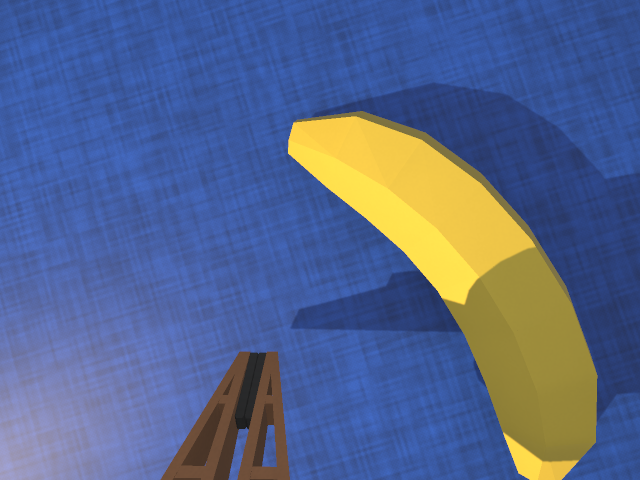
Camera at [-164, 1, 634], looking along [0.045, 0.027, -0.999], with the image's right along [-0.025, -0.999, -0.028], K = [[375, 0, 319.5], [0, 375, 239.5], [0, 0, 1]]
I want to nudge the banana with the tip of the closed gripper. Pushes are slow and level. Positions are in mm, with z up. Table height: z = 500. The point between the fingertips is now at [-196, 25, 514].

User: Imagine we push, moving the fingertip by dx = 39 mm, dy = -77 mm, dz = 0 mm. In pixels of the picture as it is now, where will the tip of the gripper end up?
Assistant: [499, 229]

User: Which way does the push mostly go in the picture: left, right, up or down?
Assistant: right

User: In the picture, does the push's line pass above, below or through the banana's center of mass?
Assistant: Above it

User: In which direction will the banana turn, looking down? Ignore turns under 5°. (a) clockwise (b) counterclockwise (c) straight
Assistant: a
